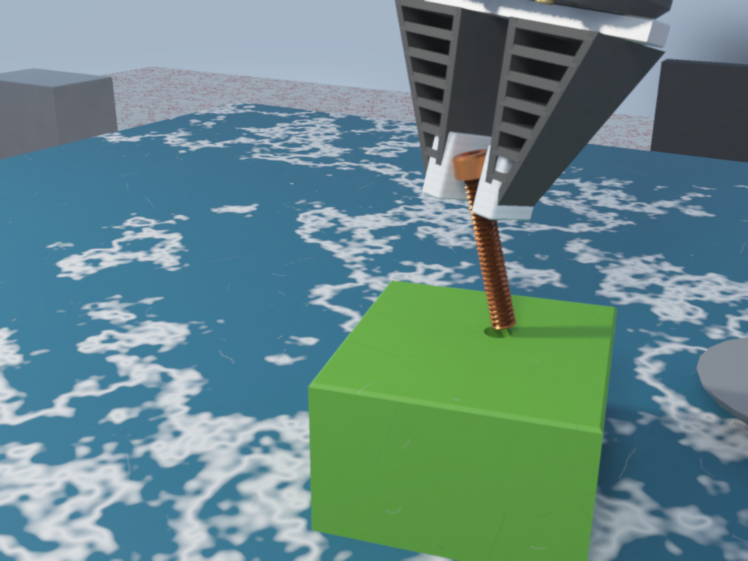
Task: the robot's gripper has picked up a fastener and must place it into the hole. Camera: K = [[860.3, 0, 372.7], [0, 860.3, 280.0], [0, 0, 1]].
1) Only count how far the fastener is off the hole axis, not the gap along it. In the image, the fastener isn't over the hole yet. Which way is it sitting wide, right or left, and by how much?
Right, 1.7 mm

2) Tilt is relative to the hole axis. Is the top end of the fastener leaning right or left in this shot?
Left.

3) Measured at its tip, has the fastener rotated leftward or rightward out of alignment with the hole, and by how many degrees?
Rightward, 14°

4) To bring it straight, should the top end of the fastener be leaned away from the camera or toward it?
Lean it 4 degrees toward the camera.

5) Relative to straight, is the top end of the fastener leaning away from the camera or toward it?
It leans 4 degrees away from the camera.

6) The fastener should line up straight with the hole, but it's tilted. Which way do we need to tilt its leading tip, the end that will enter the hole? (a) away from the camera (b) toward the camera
a
